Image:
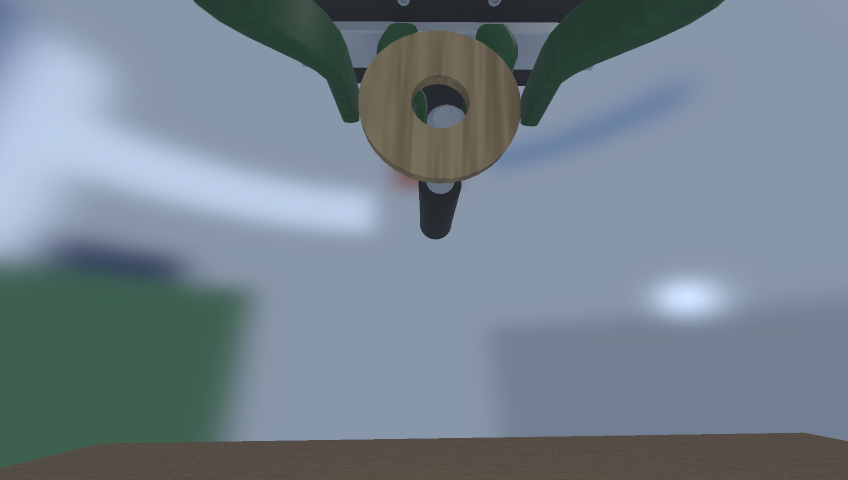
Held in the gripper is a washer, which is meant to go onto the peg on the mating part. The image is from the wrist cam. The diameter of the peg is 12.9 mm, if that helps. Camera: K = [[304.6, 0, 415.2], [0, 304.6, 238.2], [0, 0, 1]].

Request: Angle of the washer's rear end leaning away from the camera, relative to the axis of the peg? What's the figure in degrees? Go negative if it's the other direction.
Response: -5
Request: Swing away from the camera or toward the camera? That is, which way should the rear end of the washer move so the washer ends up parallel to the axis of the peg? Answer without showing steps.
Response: Away
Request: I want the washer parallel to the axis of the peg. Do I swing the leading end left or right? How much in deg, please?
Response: 4 deg right
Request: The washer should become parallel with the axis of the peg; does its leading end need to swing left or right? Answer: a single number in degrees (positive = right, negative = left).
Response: 4
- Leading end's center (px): (438, 109)
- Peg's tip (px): (447, 117)
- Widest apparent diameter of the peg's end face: 28 px
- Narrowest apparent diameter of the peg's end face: 24 px
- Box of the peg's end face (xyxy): [433, 105, 461, 129]
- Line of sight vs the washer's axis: 34 deg
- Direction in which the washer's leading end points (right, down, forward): [-0.03, 0.17, 0.98]
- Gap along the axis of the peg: 2.9 mm
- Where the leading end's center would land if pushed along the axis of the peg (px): (438, 115)
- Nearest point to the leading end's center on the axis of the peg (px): (447, 111)
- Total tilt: 6 deg
